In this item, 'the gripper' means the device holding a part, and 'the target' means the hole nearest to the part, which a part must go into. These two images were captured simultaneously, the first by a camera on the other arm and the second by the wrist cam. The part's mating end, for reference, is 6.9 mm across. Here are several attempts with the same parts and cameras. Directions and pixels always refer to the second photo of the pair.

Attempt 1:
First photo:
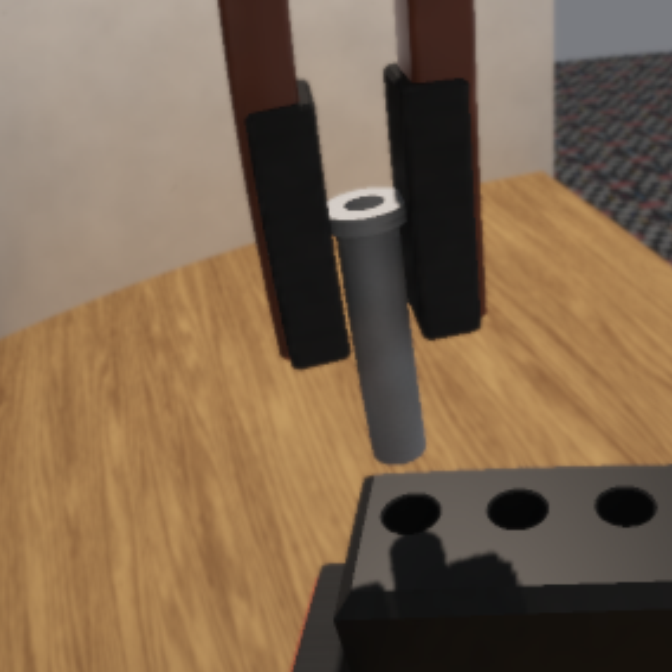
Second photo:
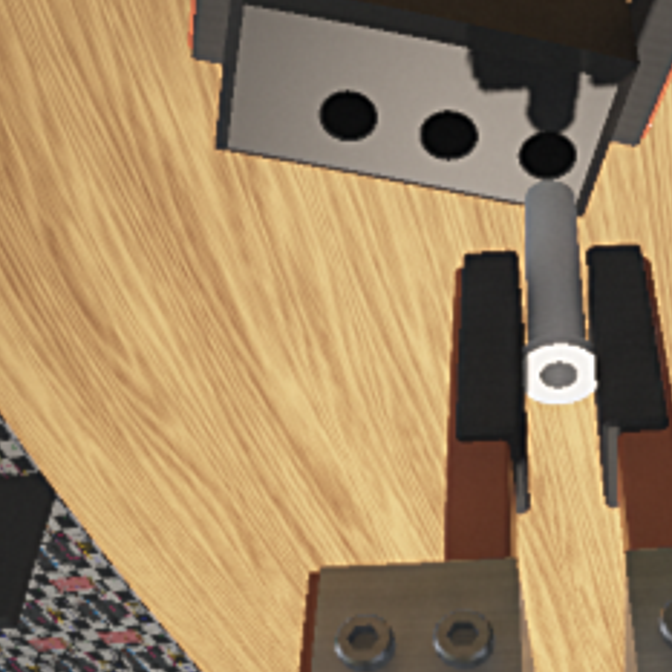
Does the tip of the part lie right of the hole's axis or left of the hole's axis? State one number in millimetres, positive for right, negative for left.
0.0
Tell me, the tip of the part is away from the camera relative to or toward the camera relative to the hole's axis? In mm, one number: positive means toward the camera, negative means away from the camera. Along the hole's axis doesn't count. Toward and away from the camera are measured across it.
0.0
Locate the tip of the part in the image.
[549, 200]
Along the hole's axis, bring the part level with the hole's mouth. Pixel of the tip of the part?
[547, 155]
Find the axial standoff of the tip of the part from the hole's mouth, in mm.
11.0

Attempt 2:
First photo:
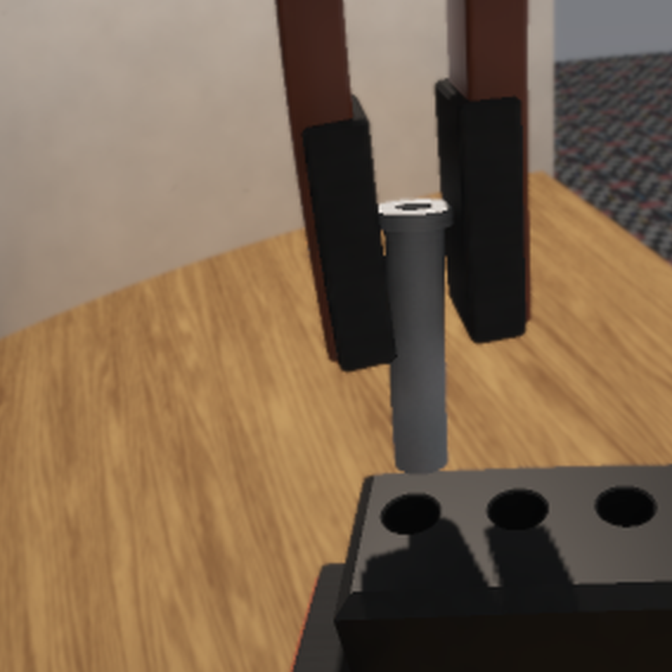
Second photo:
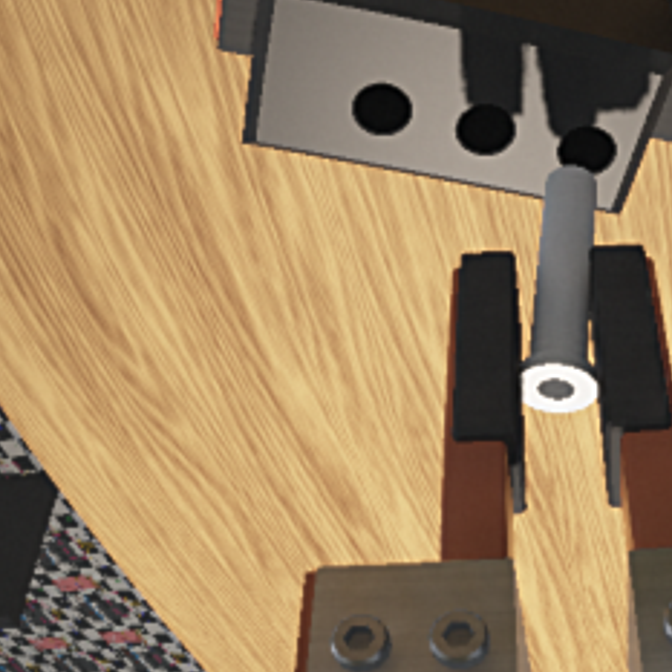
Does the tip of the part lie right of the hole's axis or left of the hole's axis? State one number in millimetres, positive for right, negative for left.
-2.5
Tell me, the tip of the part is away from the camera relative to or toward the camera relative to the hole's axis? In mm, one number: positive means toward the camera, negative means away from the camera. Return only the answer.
0.4
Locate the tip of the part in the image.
[571, 184]
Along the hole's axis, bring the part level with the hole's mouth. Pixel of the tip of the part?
[569, 150]
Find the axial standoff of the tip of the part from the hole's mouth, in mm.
8.3

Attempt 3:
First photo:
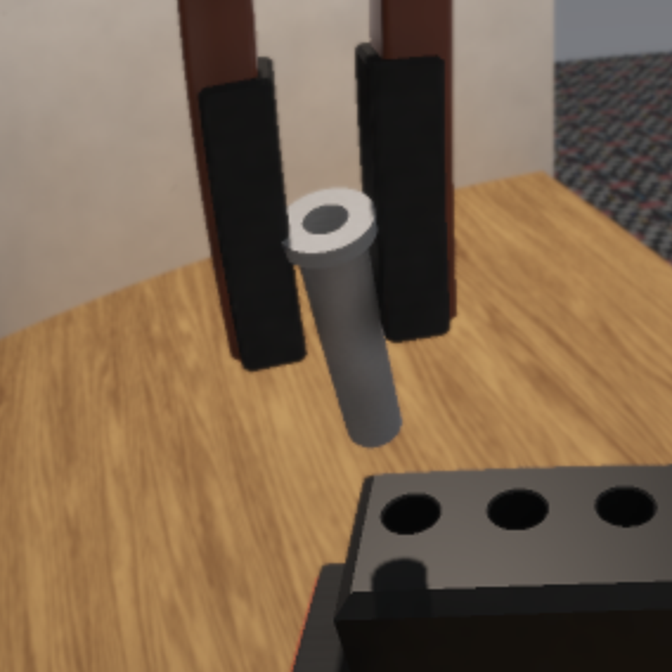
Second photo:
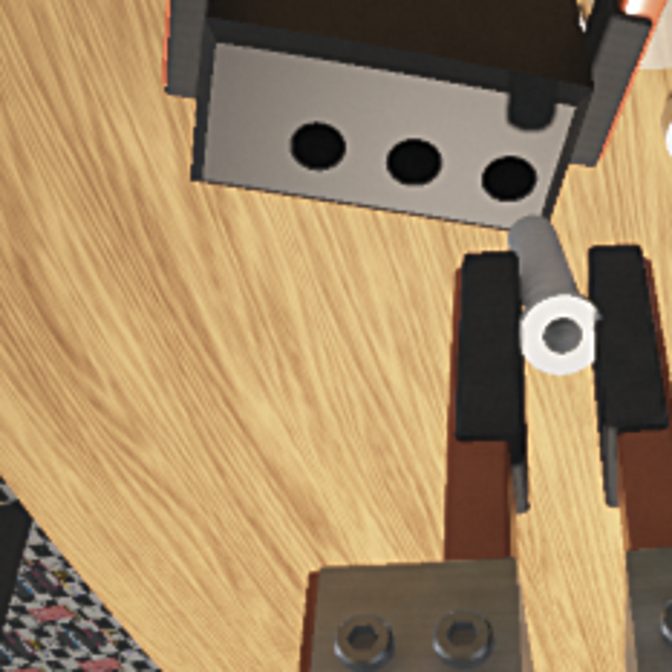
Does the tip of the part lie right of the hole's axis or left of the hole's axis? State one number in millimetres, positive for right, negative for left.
2.6
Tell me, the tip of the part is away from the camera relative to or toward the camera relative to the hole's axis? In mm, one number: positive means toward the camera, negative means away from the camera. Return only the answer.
0.4
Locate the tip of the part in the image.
[532, 239]
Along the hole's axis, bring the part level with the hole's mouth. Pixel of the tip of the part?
[526, 175]
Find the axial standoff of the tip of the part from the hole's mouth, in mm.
15.6
